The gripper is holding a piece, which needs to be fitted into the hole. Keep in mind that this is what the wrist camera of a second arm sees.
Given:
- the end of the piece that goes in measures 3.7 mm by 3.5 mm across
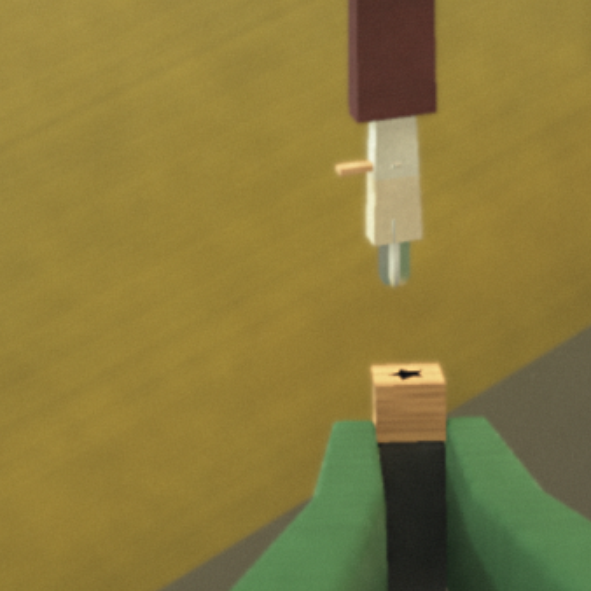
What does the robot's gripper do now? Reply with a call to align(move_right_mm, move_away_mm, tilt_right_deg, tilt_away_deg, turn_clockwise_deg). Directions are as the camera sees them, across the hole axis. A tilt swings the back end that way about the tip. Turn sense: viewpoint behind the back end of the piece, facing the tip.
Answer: align(1.3, -1.8, 0, 15, 13)
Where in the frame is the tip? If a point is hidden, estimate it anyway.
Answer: (394, 283)
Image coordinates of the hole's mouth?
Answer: (407, 374)
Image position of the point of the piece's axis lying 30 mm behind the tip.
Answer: (391, 29)
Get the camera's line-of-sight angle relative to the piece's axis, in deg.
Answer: 62.3 deg
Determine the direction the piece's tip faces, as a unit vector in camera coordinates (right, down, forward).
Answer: [0.07, 0.86, 0.51]
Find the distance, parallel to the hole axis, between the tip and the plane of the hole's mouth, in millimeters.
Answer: 11.0 mm
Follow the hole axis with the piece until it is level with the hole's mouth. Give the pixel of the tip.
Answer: (396, 369)
